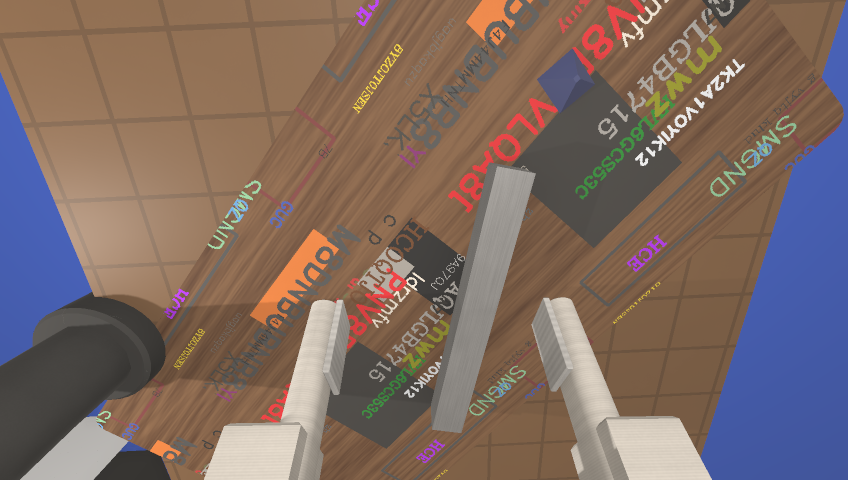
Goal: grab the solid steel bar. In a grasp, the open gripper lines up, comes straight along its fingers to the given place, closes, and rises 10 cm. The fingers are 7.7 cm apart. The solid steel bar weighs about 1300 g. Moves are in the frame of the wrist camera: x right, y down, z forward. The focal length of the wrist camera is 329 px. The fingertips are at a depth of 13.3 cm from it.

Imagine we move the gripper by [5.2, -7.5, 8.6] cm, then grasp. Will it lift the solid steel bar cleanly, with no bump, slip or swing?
No

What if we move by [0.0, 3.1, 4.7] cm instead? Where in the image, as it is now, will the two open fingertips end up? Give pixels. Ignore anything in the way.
[367, 350] and [507, 348]

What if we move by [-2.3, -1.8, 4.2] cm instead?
[321, 260] and [466, 259]

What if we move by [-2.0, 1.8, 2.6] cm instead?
[318, 337] and [477, 335]

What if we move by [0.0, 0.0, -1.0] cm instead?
[340, 319] and [545, 316]

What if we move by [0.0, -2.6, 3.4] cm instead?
[362, 246] and [513, 245]

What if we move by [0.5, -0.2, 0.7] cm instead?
[363, 304] and [542, 302]

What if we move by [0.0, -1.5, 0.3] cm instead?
[348, 274] and [534, 273]

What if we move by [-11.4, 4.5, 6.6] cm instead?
[183, 363] and [311, 361]
